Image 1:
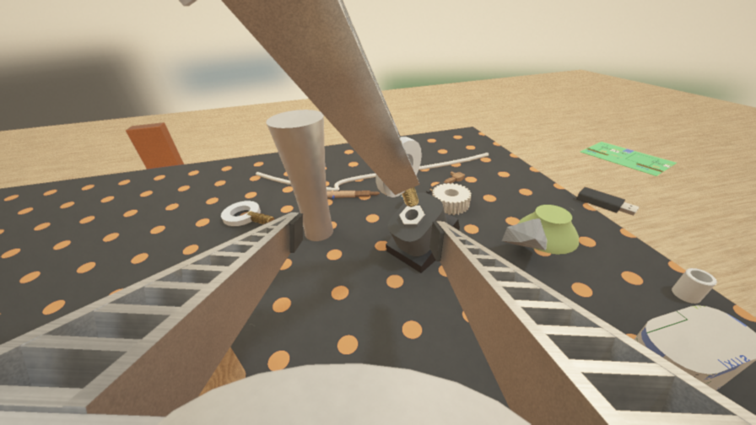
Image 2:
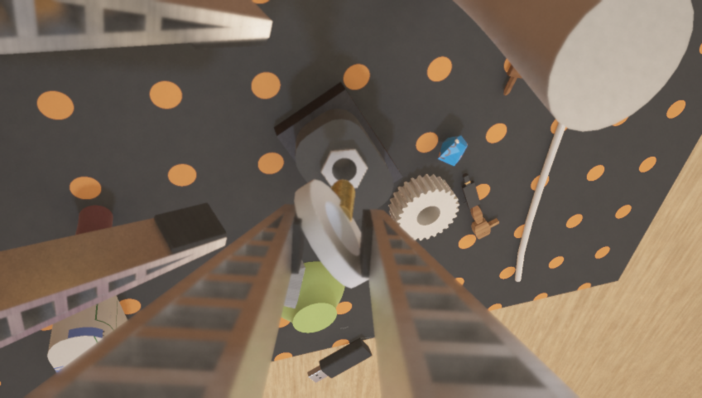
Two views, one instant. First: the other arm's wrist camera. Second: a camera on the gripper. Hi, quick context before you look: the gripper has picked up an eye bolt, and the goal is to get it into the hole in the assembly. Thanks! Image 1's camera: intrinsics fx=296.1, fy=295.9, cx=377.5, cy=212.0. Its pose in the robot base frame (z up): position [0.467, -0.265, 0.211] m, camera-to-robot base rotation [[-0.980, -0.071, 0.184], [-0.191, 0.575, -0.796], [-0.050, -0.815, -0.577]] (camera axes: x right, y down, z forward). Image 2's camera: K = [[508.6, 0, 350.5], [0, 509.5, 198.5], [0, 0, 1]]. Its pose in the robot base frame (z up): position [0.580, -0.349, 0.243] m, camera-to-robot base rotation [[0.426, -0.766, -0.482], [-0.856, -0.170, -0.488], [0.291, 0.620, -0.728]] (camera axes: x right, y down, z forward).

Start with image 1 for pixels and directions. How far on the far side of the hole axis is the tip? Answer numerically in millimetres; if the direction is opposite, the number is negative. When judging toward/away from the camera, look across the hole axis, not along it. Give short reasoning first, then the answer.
Image 1: tip at x=412, y=201, hole at x=411, y=214
Image 2: tip at x=342, y=190, hole at x=344, y=170
Let g be the gap along the axis, d the offset away from image 1's camera, and s the offset to the right in image 1
s ≈ 3.7 mm
In image 1 it looks 8.6 mm out along the axis: 0.63 g + 0.78 d - 0.01 s = 8.6
In image 2 it looks -2.7 mm across the axis (right is positive): 0.96 d - 0.28 s = -2.7
Solving: g = 15.9 mm, d = -1.7 mm
Answer: -1.7

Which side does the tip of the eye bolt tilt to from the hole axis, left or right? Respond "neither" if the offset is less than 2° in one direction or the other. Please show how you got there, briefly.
Tip at x=412, y=201
10 mm back along its center line: x=409, y=194
If it were straight, that would be at x=408, y=192
The difference has a component of 0.0 px left
At about 1.44 px/mm, that's 0.0 / 1.44 = 0.0 mm
Its back end leans asin(0.0 / 10) = 0° that way
Answer: neither

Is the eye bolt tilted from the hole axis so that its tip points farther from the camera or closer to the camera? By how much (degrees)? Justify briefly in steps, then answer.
If it were straight, the eye bolt would be seen about 41° from end-on
It's seen about 33° from end-on
Its back end leans 41 - 33 = 8° closer to the camera, so its tip points farther from the camera
Answer: 8° farther
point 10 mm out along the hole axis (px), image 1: x=408, y=206
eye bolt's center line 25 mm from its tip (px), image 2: x=338, y=214
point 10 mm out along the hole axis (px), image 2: x=346, y=177
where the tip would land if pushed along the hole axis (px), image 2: x=340, y=178
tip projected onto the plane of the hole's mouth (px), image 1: x=416, y=214

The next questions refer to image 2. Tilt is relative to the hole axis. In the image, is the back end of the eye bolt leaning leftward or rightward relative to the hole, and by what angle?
Leftward, 8°
